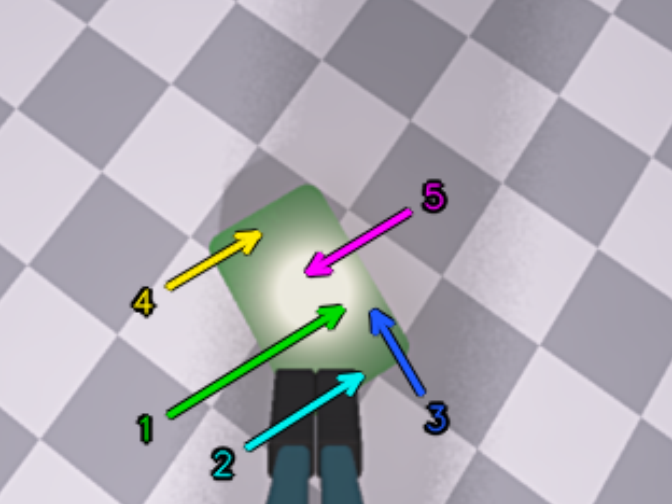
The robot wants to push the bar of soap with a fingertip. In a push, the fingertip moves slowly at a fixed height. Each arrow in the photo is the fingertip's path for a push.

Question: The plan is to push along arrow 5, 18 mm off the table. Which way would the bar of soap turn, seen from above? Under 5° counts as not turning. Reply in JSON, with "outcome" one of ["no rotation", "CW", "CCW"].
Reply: {"outcome": "CCW"}
